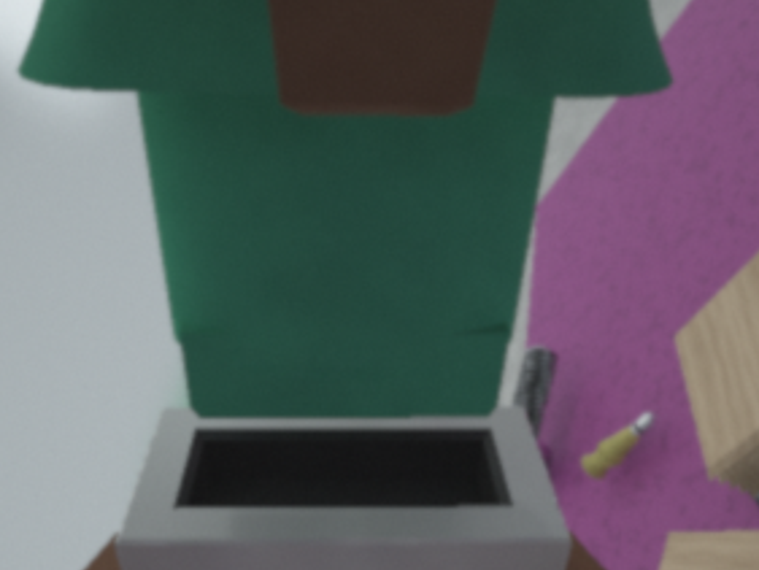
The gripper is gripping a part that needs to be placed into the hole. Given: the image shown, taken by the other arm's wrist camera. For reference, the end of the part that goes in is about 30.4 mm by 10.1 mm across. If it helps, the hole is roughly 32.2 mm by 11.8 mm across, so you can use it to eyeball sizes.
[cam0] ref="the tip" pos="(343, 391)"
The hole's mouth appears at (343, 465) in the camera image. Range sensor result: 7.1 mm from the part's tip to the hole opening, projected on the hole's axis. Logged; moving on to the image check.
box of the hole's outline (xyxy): [184, 432, 502, 501]
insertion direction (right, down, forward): [0.00, 0.78, 0.62]
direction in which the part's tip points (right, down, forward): [-0.02, 0.77, 0.64]
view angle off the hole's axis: 52°
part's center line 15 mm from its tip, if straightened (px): (343, 254)
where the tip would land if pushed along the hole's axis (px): (343, 445)
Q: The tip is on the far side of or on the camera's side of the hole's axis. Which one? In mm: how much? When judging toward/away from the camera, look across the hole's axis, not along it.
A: 3 mm to the far side
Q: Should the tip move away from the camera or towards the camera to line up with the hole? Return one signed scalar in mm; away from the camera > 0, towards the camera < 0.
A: -3
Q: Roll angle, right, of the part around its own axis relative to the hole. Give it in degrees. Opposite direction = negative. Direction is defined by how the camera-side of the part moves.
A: +1
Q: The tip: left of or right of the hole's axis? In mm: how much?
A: 0 mm
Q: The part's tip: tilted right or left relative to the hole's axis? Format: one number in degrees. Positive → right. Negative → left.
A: -1
